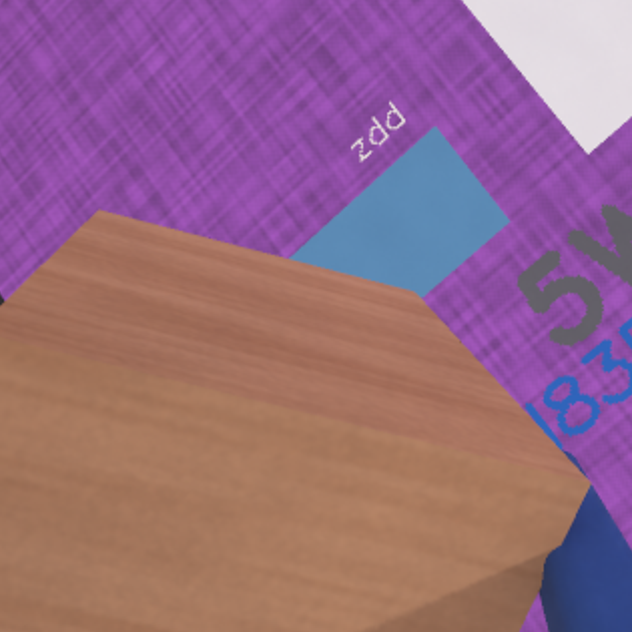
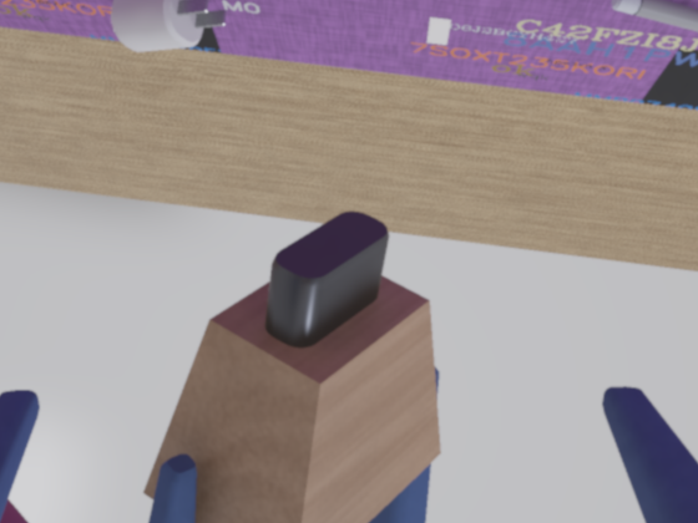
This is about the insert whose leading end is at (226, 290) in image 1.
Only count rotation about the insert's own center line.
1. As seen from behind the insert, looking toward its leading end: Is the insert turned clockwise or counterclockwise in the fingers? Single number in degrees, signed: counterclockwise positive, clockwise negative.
-16
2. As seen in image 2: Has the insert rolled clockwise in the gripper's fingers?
no
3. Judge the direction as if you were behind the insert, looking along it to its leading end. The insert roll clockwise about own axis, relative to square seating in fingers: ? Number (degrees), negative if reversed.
16
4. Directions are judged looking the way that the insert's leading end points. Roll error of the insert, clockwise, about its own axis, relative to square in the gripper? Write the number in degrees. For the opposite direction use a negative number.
16
